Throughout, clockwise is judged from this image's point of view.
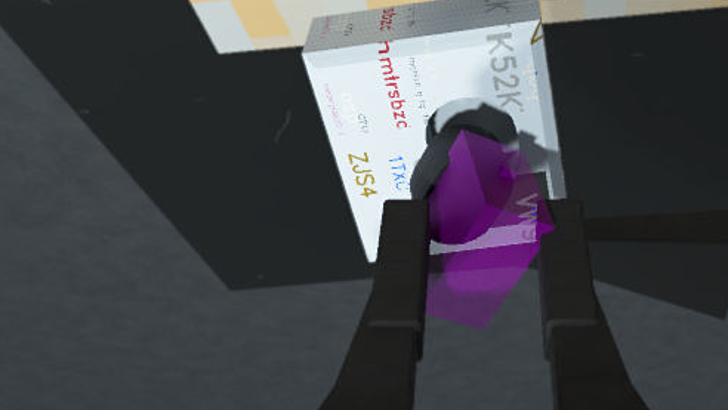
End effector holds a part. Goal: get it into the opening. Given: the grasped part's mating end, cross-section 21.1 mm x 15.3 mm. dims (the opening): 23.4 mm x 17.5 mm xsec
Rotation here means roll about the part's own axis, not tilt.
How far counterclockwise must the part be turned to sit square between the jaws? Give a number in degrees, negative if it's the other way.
29.4

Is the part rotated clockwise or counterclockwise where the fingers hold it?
clockwise
